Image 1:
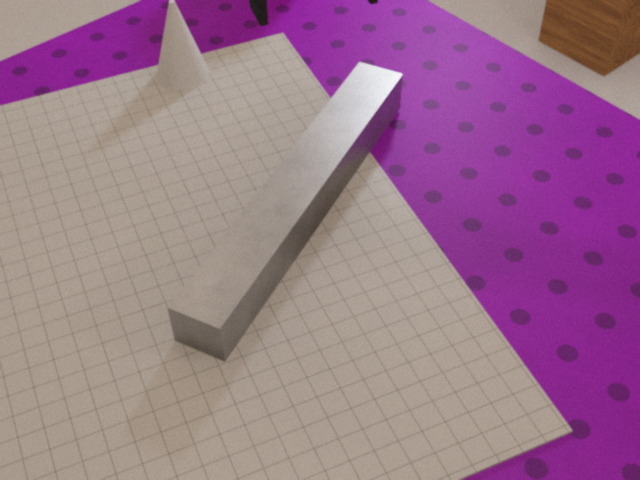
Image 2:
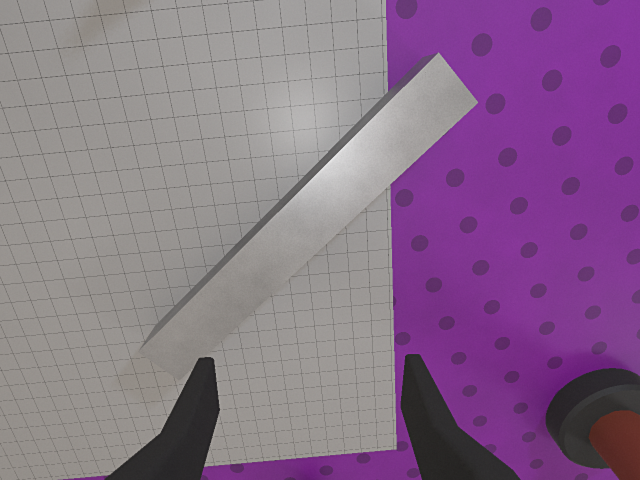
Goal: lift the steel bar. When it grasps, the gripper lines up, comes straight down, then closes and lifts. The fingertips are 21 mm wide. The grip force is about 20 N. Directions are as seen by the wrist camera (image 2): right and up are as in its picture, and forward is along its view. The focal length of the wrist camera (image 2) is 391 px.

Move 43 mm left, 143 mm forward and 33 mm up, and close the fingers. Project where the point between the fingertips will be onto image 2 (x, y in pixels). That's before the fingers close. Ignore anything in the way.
(252, 257)

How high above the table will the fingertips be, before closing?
9 mm

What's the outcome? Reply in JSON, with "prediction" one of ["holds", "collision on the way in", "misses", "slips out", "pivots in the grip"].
{"prediction": "collision on the way in"}

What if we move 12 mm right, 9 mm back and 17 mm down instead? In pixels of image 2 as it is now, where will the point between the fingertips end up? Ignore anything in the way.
(351, 455)

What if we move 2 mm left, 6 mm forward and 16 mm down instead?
(305, 426)

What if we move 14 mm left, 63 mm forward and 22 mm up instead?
(285, 288)

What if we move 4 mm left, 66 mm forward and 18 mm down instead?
(305, 370)

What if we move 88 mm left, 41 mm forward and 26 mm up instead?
(102, 285)

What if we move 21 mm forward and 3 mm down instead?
(311, 371)

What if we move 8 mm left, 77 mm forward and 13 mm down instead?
(298, 353)

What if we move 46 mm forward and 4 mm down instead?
(313, 354)
